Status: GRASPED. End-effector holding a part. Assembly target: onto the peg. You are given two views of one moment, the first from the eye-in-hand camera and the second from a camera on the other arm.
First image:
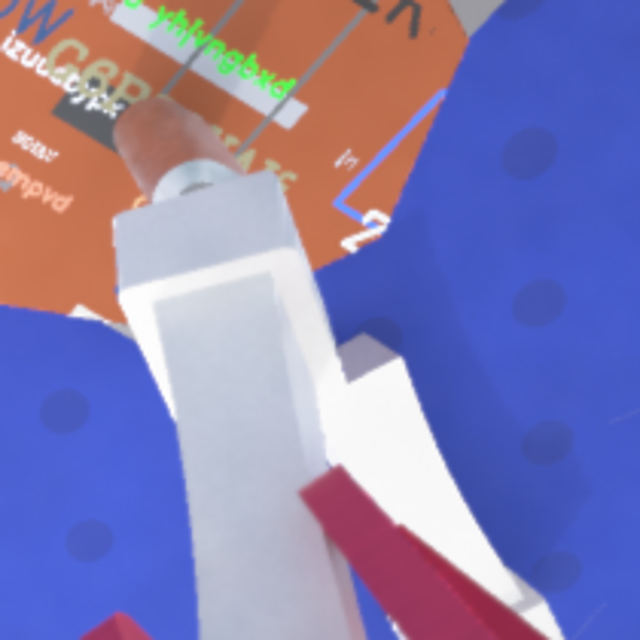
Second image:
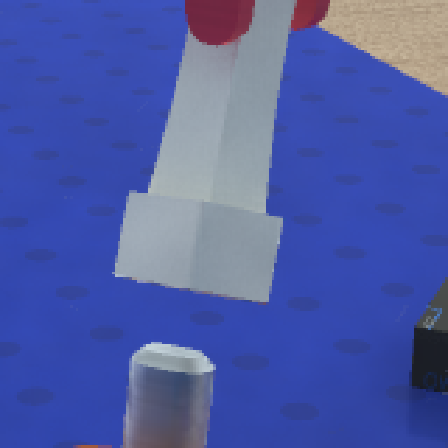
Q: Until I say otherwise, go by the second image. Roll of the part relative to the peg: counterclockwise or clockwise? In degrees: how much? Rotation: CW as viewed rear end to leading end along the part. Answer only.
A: 32 degrees clockwise
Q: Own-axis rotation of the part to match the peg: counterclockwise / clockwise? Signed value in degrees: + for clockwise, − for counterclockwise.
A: -32
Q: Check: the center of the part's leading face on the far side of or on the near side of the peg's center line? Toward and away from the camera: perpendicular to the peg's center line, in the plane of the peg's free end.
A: far side
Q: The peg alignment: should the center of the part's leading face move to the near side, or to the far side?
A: near side
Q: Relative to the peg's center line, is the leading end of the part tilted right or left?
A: left
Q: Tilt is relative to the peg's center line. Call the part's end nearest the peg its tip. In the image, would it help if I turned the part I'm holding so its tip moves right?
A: Yes
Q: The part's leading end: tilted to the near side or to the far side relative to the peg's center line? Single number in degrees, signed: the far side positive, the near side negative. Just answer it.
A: -12
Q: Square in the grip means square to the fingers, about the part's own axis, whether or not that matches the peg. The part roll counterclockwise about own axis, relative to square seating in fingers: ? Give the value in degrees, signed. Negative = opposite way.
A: -16
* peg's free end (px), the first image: [214, 213]
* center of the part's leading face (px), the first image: [218, 263]
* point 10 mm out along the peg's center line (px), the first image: [239, 249]
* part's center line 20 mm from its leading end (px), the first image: [241, 383]
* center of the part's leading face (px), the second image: [189, 290]
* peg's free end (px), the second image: [173, 350]
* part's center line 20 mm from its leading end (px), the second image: [211, 169]
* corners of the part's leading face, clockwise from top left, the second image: [110, 275], [190, 289], [270, 305], [187, 290]
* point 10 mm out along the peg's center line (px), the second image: [179, 291]
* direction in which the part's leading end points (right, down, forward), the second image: [-0.18, 0.98, 0.06]
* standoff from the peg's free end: 10 mm
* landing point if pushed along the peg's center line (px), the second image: [183, 348]
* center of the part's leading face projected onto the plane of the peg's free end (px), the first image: [195, 227]
